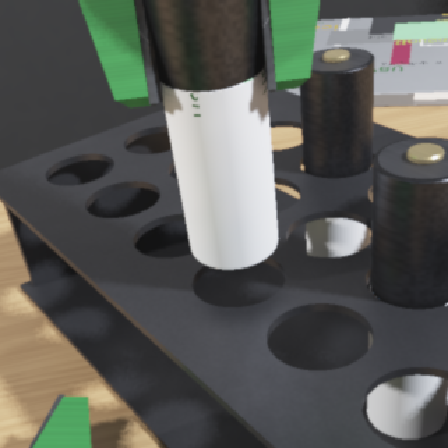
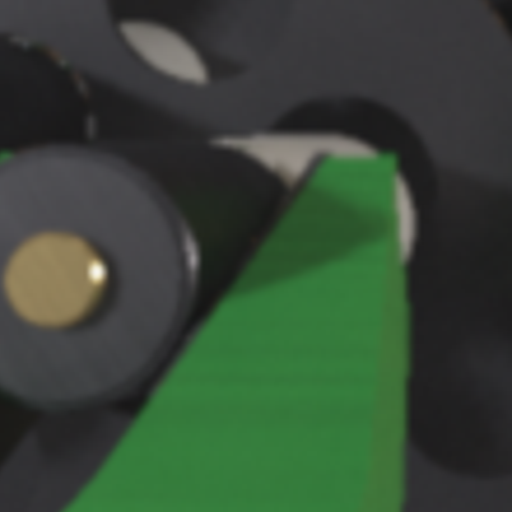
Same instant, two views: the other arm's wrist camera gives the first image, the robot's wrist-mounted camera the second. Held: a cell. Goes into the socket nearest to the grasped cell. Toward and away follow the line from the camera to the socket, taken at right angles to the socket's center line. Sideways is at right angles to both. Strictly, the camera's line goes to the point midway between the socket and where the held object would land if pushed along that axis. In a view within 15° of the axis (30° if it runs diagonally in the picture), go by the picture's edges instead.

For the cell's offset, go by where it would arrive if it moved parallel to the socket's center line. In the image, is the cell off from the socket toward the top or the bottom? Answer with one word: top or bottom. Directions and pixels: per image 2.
bottom
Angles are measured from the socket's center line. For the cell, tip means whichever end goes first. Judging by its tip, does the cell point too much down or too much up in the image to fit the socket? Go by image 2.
down
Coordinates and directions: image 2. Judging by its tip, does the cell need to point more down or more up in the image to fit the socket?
up
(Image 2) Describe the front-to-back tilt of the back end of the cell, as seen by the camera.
Leaning toward the camera
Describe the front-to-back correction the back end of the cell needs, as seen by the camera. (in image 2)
Leaning away from the camera
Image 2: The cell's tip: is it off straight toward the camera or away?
Away, by 3°.
